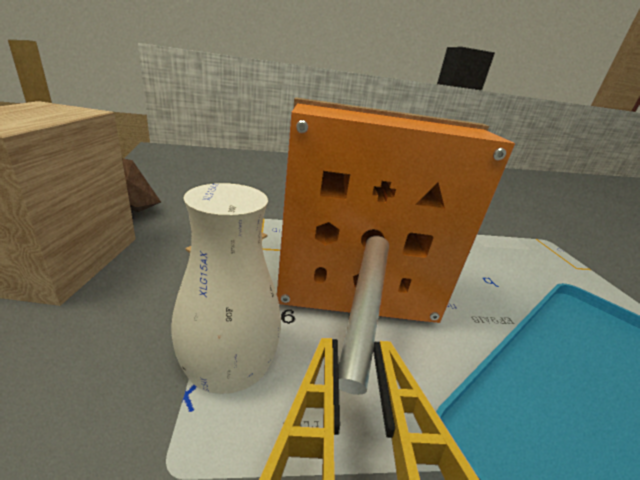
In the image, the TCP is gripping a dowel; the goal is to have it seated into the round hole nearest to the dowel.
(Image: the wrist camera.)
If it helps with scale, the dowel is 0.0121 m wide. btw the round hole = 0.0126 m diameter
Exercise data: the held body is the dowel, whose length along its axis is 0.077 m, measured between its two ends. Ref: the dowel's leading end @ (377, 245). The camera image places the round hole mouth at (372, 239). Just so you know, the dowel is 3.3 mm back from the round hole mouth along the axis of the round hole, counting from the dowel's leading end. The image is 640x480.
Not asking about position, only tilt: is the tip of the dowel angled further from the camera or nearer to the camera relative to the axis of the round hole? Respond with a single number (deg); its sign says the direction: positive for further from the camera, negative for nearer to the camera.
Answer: -10
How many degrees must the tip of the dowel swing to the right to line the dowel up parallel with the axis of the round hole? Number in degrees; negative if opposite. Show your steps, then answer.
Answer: Tip at (377, 245)
50 mm back along its center line: (362, 323)
If it were straight, that would be at (394, 306)
The difference has a component of 35.7 px to the left
At about 2.45 px/mm, that's 35.7 / 2.45 = 14.6 mm
Its back end leans asin(14.6 / 50) = 17° that way, so its tip points to the right
Answer: -17
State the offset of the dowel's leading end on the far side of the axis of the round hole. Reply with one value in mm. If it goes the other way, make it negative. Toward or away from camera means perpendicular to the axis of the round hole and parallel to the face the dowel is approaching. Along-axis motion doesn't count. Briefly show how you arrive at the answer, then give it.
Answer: Tip at (377, 245), round hole at (372, 239)
Gap along the axis ≈ 3.3 mm
Pushed straight in, it lands at (376, 242)
Its miss has a component of 3.3 px further from the camera
Scale that way ≈ 1.61 px/mm
Offset = 3.3 / 1.61 = 2.0 mm
Answer: 2.0
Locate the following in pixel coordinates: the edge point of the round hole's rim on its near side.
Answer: (369, 229)
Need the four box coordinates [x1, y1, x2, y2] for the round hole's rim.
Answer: [360, 229, 384, 249]
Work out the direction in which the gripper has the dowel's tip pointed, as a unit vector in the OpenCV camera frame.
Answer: [0.26, -0.67, 0.70]
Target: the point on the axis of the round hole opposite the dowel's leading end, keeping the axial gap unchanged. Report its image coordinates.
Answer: (373, 242)
